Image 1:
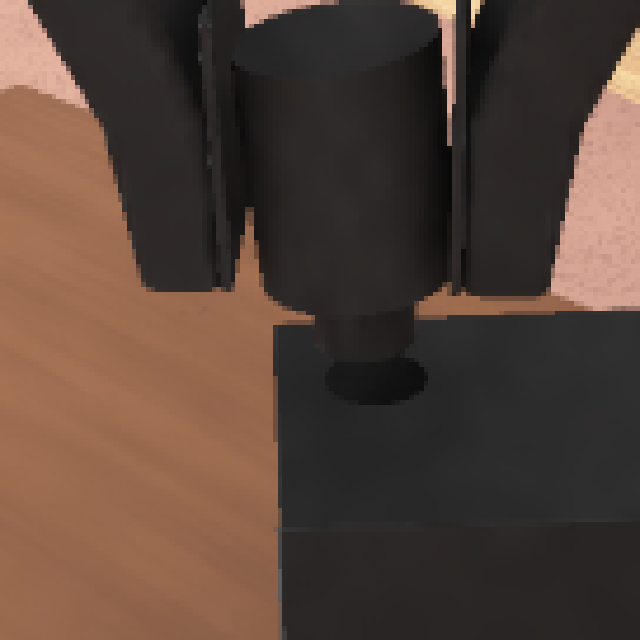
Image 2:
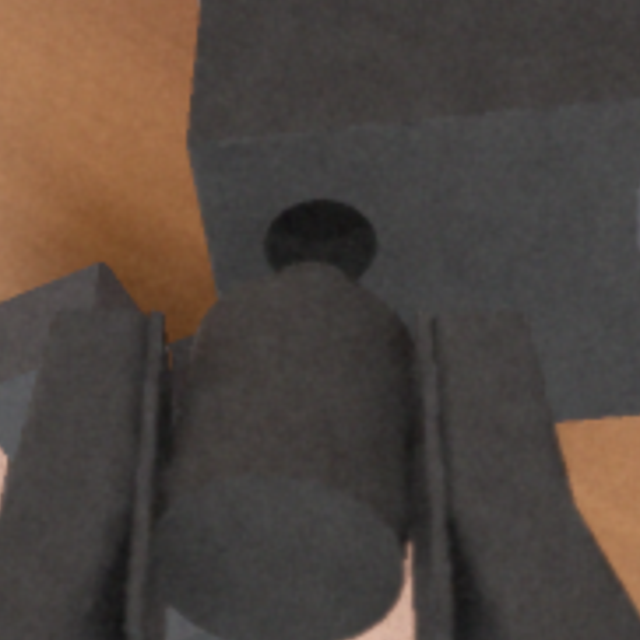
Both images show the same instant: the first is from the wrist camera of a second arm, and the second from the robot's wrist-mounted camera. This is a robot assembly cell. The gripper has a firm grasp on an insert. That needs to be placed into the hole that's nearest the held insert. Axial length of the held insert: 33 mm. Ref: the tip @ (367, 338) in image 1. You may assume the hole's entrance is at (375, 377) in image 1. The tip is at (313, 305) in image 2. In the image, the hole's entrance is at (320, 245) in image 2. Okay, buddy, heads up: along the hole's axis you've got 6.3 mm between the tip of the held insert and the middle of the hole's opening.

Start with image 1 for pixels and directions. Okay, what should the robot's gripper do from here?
Swing the insert's back end 5 degrees right, pivoting on its tip. Move the insert 0.9 mm right and 2.3 mm away from the camera. Then push it straight in.
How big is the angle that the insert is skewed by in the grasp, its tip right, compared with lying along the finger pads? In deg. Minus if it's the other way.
+5
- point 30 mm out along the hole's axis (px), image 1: (374, 120)
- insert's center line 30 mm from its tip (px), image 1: (336, 70)
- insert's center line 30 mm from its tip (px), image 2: (280, 536)
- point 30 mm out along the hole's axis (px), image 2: (324, 464)
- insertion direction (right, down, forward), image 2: [-0.02, -0.65, 0.76]
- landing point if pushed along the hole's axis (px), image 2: (312, 265)
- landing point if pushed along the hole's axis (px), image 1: (367, 389)
